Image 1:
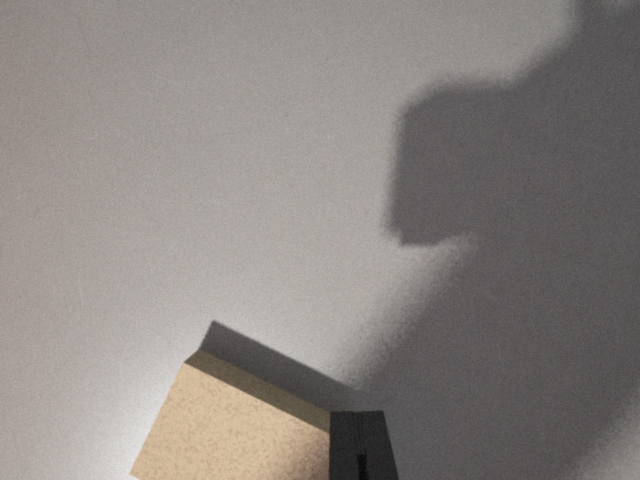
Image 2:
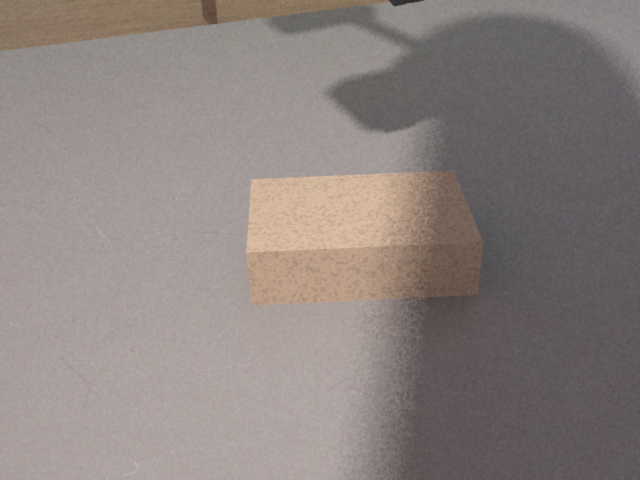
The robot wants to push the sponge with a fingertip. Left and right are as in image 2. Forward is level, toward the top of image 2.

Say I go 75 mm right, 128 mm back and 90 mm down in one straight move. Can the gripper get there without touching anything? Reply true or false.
true
